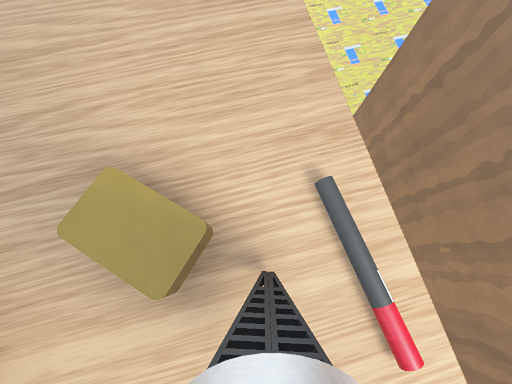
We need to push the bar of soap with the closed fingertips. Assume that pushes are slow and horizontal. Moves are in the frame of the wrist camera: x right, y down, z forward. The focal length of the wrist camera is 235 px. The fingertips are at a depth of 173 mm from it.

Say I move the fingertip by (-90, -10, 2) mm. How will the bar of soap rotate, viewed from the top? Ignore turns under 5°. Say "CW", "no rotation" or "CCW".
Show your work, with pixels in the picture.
The push goes from (267, 275) to (147, 261).
In the picture, it goes mostly left.
The center of mass is at (140, 230).
The push's line passes below the center of mass.
Pushing left, below the center of mass, turns it clockwise.
Answer: CW
